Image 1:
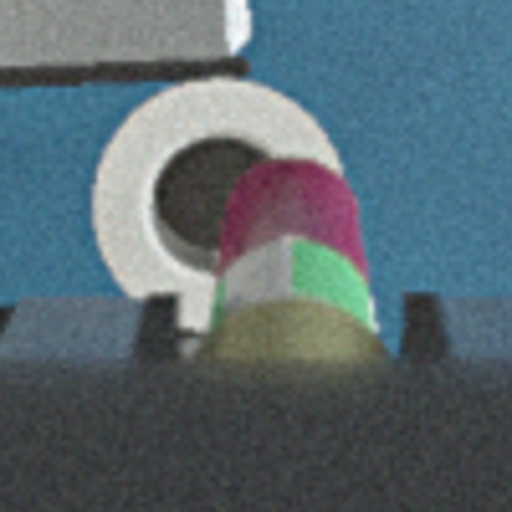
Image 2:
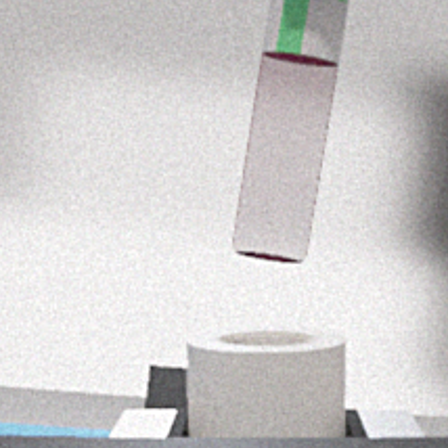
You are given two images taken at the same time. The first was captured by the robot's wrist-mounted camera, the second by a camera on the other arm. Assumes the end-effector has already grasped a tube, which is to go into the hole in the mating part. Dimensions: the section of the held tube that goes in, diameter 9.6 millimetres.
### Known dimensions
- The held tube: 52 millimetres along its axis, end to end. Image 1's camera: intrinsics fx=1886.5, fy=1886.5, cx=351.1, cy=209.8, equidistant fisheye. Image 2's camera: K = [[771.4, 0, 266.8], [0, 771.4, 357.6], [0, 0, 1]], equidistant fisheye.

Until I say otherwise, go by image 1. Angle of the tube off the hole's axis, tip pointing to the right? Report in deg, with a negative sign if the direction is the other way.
4

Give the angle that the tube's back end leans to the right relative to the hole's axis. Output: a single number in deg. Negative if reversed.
-4

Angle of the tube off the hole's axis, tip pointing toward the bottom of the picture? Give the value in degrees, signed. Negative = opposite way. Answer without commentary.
-9

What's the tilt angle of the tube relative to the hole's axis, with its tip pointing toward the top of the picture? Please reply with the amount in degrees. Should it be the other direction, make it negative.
9

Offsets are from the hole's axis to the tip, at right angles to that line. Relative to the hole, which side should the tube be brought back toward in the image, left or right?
Left

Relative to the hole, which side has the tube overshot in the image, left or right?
Right
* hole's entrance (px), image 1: [220, 206]
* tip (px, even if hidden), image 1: [291, 217]
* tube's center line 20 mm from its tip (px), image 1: [291, 295]
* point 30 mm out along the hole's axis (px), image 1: [232, 242]
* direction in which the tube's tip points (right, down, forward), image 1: [-0.03, -0.24, 0.97]
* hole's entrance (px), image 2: [266, 338]
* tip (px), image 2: [268, 257]
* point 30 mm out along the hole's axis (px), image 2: [264, 89]
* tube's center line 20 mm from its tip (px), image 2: [293, 100]
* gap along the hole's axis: 9.5 mm
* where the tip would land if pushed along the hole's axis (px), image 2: [268, 332]
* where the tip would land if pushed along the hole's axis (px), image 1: [283, 207]
